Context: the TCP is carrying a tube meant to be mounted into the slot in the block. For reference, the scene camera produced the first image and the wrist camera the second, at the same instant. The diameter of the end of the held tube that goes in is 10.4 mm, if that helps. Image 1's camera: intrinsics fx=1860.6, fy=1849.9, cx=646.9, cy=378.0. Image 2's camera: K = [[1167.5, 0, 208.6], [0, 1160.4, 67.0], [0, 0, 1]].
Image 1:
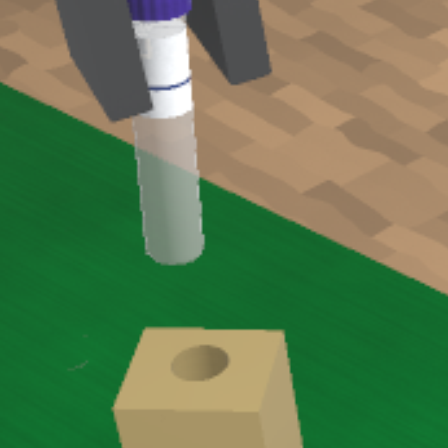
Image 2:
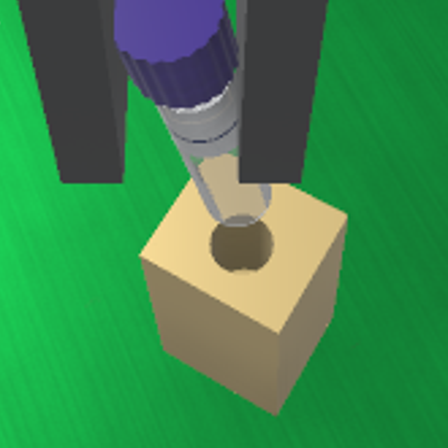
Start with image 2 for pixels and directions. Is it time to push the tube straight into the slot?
Not yet. Swing the tube's upper end 7° right and 4° farther from the camera, pivoting on its tip. Shift the tube 2.3 mm farther from the camera. Then guide it straight in.
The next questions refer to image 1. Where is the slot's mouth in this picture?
(200, 363)
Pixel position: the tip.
(175, 252)
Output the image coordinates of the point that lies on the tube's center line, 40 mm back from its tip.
(156, 50)
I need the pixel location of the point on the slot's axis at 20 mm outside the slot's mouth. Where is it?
(183, 280)
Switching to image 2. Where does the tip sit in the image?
(238, 196)
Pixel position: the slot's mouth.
(241, 244)
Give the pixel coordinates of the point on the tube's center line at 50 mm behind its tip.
(180, 51)
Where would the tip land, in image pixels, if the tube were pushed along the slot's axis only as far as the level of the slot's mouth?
(241, 256)
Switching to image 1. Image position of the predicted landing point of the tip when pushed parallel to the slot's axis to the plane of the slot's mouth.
(196, 356)
